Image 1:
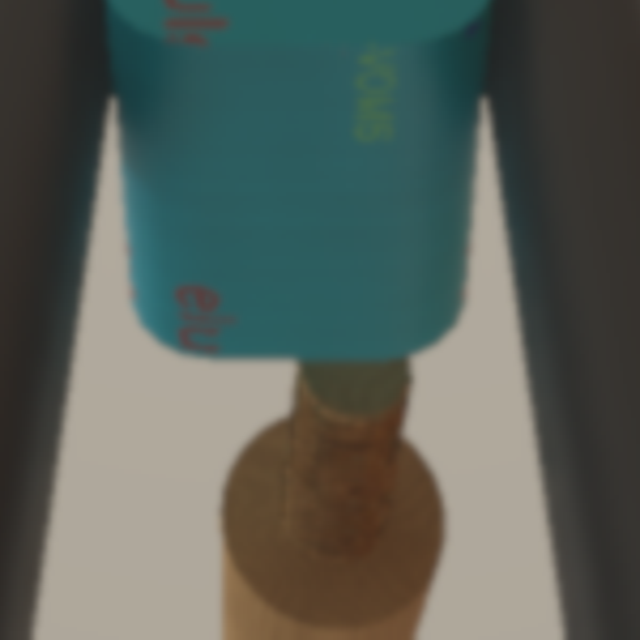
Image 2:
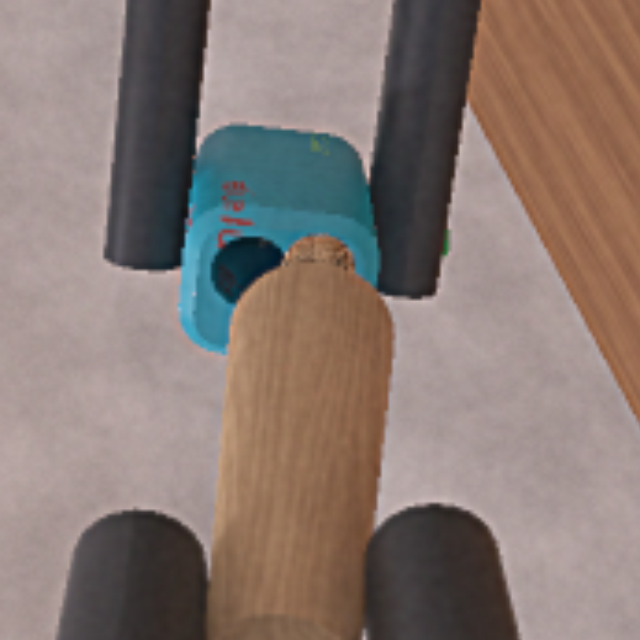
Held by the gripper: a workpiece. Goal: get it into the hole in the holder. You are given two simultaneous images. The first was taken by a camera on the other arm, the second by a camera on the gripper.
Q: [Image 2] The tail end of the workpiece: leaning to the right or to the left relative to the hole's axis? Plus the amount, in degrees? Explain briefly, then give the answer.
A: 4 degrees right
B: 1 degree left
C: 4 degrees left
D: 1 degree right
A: Tip at (318, 265)
50 mm back along its center line: (300, 452)
If it were straight, that would be at (333, 452)
The difference has a component of 32.8 px to the left
At about 9.33 px/mm, that's 32.8 / 9.33 = 3.5 mm
Its tail end leans asin(3.5 / 50) = 4° that way, so its tip points to the right
Answer: C
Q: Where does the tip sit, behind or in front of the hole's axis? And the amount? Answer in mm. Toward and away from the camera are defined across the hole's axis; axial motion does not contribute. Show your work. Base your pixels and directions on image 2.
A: Image 2: tip at (318, 265), hole at (250, 272)
Image 1: tip at (355, 366), hole at (247, 277)
Let g be the gap along the axis, d the offset away from image 2's camera, and s the offset to the right in image 2
s ≈ 9.6 mm
In image 2 it looks -1.1 mm out along the axis: 0.4 g + 0.91 d - 0.05 s = -1.1
In image 1 it looks 7.3 mm out along the axis: 0.59 g - 0.79 d + 0.15 s = 7.3
Solving: g = 5.7 mm, d = -3.2 mm
Answer: in front, 3.2 mm
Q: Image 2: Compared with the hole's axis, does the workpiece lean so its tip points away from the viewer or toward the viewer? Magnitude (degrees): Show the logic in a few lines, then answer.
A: If it were straight, the workpiece would be seen about 24° from end-on
It's seen about 24° from end-on
Its tail end leans 24 - 24 = 0°
Answer: 0 degrees
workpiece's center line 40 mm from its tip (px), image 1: (318, 614)
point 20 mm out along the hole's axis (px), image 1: (251, 417)
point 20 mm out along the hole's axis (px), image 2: (248, 335)
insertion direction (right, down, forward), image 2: [-0.01, -0.42, 0.91]
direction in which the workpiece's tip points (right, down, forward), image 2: [0.06, -0.42, 0.90]
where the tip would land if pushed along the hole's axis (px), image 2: (317, 249)
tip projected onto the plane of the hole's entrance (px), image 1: (356, 324)
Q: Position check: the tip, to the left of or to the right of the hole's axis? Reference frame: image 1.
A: right
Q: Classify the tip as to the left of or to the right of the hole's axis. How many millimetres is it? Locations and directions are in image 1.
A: right, 9.0 mm
